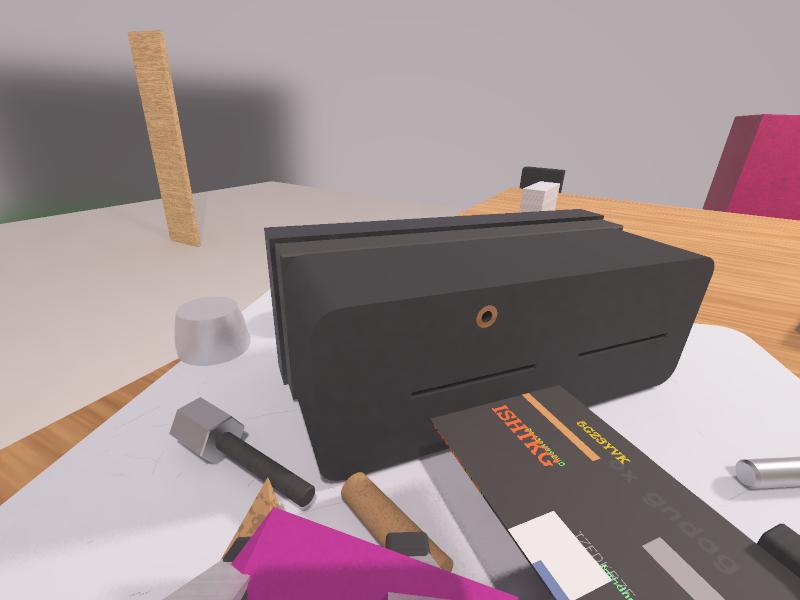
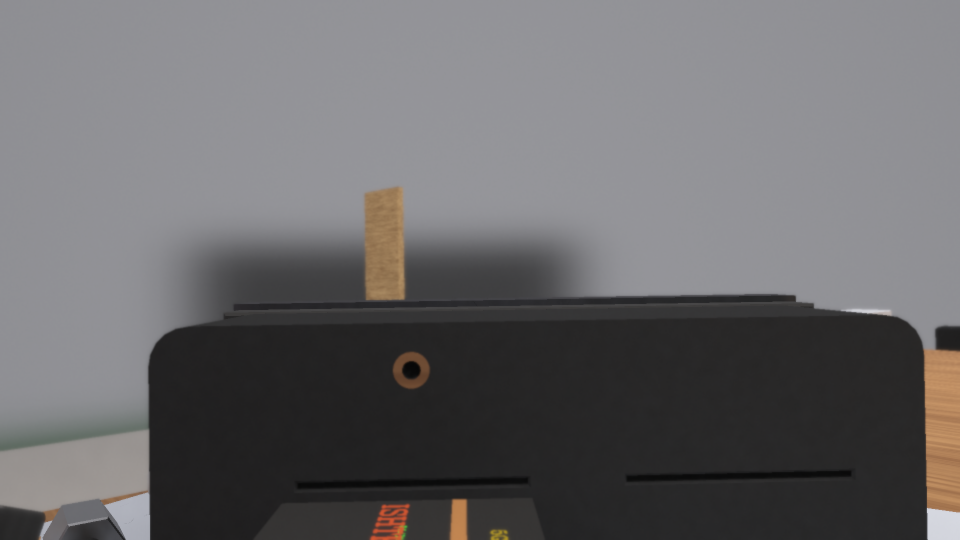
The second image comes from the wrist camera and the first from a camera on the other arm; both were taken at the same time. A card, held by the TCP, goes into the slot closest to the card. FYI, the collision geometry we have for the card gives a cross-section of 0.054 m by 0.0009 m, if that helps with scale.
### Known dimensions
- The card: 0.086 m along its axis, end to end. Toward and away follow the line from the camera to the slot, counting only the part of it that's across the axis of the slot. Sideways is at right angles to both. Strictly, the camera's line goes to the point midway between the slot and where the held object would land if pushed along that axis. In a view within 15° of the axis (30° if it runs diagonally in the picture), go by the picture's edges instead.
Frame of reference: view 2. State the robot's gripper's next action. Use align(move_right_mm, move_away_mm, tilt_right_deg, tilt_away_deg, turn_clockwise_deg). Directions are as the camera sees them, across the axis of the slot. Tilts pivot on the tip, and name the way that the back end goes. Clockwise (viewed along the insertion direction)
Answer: align(0.2, 0.3, 0, 0, 0)
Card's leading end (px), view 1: (498, 401)
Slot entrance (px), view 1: (477, 380)
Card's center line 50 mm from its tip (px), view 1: (615, 521)
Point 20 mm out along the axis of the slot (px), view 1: (509, 413)
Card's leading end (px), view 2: (407, 502)
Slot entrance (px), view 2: (412, 484)
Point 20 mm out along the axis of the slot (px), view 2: (406, 513)
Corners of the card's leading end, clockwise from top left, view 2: (288, 502), (525, 497), (525, 501), (288, 507)
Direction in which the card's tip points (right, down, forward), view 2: [-0.02, 0.01, 1.00]
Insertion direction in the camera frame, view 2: [-0.03, 0.01, 1.00]
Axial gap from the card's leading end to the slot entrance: 13.8 mm
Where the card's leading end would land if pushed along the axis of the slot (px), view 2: (412, 483)
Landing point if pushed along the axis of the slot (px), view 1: (477, 379)
